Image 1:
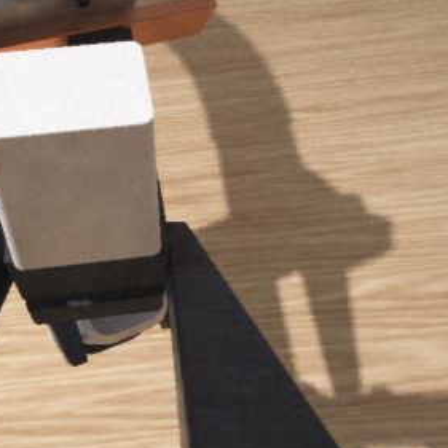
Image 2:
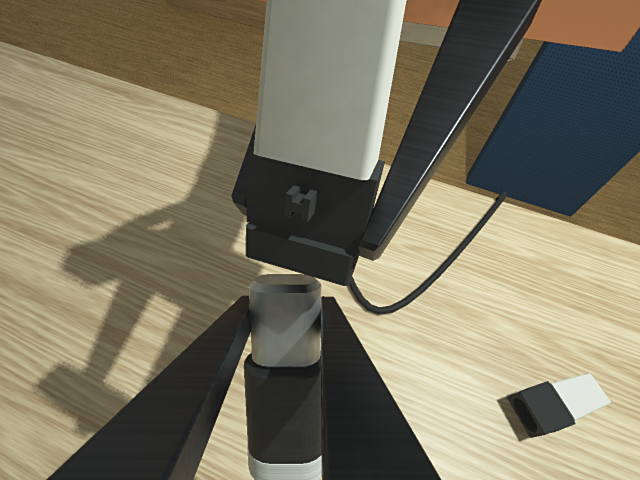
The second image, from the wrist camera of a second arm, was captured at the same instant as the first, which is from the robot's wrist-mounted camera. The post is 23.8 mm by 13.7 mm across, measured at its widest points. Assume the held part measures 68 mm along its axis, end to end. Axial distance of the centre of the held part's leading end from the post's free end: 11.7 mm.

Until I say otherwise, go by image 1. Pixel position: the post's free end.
(126, 308)
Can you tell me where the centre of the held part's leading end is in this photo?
(95, 276)
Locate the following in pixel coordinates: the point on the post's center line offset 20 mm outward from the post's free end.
(145, 302)
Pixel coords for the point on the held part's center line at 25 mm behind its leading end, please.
(87, 228)
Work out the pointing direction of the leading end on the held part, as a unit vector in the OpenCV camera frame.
[0.02, 0.61, 0.79]
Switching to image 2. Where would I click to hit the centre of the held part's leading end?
(306, 253)
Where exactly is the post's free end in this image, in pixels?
(285, 279)
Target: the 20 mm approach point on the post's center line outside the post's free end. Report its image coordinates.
(284, 218)
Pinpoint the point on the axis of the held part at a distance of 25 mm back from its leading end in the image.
(316, 172)
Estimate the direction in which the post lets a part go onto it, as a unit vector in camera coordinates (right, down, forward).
[-0.01, 0.97, 0.24]
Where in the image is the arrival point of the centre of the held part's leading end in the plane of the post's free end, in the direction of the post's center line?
(306, 290)
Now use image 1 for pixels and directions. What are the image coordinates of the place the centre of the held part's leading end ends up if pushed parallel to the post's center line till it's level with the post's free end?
(88, 281)
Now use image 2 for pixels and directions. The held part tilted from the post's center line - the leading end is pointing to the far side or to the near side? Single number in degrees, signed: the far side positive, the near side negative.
20
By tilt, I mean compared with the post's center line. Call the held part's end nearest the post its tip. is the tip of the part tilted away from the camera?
yes
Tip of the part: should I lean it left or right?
Right.
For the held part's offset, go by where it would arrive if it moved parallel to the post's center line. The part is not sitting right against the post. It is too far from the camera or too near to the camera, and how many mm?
Too near to the camera, by 9.9 mm.
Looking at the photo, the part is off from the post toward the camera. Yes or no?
Yes
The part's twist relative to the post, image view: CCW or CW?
CW
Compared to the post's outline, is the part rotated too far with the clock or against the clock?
with
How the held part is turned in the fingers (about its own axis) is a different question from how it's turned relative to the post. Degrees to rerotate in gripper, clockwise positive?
+7°
